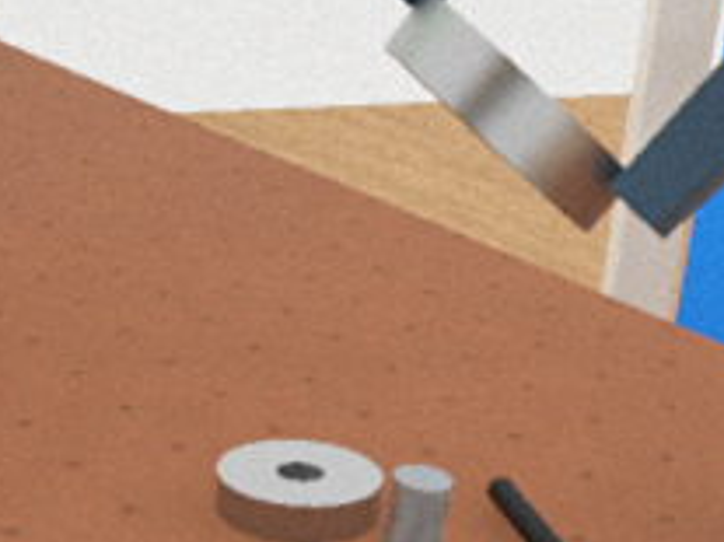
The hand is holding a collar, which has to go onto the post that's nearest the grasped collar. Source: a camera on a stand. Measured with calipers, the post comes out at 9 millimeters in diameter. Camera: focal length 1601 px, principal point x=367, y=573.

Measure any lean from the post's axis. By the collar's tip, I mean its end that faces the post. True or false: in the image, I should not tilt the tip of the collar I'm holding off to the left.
True

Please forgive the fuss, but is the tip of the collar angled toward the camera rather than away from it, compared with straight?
Yes

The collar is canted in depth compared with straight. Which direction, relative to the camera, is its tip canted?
Toward the camera

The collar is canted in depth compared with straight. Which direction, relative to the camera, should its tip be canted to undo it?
Away from the camera
